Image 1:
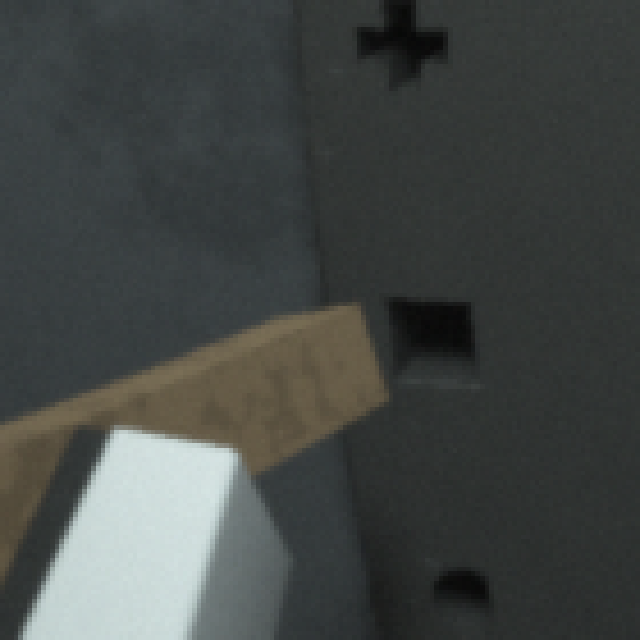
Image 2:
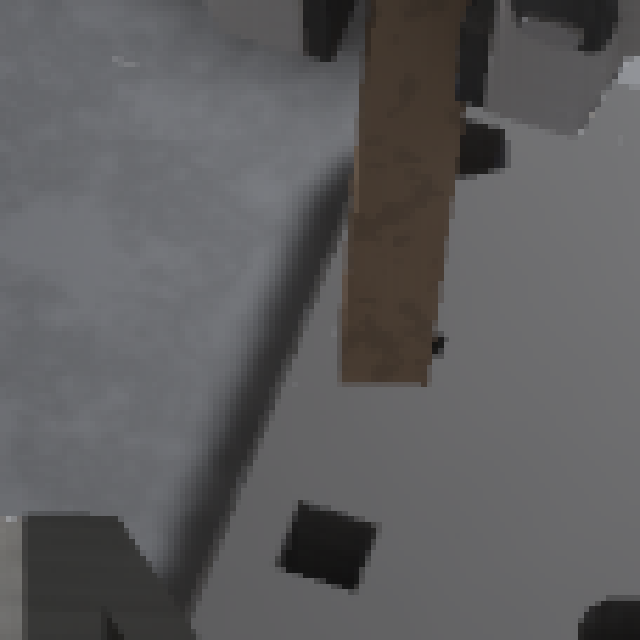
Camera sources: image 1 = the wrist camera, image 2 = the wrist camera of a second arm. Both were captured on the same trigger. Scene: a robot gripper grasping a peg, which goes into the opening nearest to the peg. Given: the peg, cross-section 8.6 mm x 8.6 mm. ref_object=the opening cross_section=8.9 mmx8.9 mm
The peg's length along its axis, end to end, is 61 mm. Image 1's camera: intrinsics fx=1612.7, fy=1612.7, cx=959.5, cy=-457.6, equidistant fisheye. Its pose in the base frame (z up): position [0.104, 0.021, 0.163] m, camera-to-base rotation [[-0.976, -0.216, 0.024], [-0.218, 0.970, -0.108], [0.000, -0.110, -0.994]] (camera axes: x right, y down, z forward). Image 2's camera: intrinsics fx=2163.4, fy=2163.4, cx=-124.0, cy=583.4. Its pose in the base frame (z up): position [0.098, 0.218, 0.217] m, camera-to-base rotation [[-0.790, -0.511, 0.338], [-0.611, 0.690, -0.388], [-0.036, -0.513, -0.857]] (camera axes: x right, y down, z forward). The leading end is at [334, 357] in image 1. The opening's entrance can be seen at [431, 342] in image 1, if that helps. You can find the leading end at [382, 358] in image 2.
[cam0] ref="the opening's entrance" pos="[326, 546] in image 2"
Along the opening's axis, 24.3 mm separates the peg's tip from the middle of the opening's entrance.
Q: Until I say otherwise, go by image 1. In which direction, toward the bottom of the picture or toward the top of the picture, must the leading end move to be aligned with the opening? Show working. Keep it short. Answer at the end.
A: Leading end at [334, 357], opening at [431, 342]
Gap along the axis ≈ 24.3 mm
Pushed straight in, it lands at [422, 270]
Its miss has a component of 72.0 px toward the top of the picture
Scale that way ≈ 9.2 px/mm
Offset = 72.0 / 9.2 = 7.8 mm
=> down
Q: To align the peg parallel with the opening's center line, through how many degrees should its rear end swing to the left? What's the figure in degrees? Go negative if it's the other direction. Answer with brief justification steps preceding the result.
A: Leading end at [334, 357]
30 mm back along its center line: [133, 452]
If it were straight, that would be at [183, 505]
The difference has a component of 47.5 px to the left
At about 12.83 px/mm, that's 47.5 / 12.83 = 3.7 mm
Its rear end leans asin(3.7 / 30) = 7° that way, so its leading end points to the right
=> -7
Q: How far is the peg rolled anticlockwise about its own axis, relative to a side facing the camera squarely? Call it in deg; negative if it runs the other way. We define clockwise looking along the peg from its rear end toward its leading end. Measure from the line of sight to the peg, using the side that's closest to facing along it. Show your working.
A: Across its leading end, its midline runs from [321, 315] to [348, 399]
Square to the camera, that would run from [313, 318] to [356, 397]
So it's rolled about 13° clockwise
=> -13
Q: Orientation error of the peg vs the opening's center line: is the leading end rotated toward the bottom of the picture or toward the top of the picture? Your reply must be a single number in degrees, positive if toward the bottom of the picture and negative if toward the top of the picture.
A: 6
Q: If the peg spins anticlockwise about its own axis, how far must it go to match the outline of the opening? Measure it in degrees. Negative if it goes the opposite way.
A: -16
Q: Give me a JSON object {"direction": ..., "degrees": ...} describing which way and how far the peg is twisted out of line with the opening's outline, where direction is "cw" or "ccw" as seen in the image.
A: {"direction": "ccw", "degrees": 16}
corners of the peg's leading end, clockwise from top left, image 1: [285, 322], [357, 308], [385, 393], [312, 405]
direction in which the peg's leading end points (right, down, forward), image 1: [0.12, 0.22, 0.97]
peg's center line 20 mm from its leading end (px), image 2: [399, 206]
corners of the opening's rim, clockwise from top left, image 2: [299, 502], [377, 526], [354, 591], [275, 566]
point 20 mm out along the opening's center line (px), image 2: [354, 441]
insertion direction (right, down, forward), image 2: [0.04, 0.51, 0.86]
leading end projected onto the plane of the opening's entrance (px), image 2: [346, 490]
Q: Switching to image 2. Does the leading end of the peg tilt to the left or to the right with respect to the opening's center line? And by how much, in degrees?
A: 6 degrees right
